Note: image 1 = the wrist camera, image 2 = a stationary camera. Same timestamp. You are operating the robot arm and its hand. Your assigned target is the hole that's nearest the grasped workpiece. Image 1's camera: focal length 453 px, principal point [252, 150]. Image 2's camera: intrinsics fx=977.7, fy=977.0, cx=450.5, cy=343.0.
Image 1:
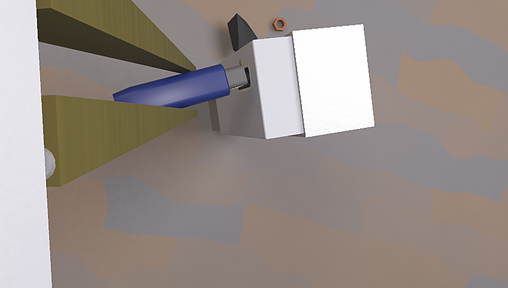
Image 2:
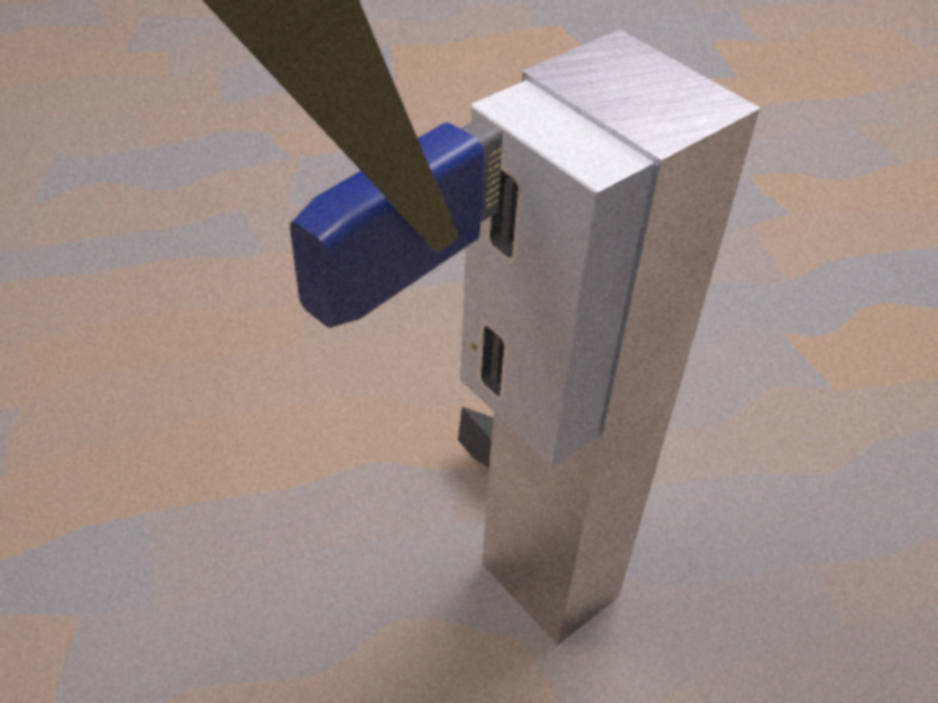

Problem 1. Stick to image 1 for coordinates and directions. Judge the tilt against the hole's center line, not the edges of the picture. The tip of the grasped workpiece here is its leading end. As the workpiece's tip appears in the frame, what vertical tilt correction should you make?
Tip tilted down

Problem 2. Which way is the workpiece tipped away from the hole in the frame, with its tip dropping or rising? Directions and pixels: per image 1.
rising

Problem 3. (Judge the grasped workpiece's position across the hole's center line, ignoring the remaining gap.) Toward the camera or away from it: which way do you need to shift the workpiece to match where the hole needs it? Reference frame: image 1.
Away

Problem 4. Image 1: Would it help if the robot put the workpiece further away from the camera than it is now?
Yes

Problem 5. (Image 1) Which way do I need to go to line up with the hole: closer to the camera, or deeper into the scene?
Deeper into the scene.

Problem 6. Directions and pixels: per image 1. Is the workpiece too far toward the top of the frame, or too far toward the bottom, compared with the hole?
Too far toward the top

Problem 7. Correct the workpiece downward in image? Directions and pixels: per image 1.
Yes
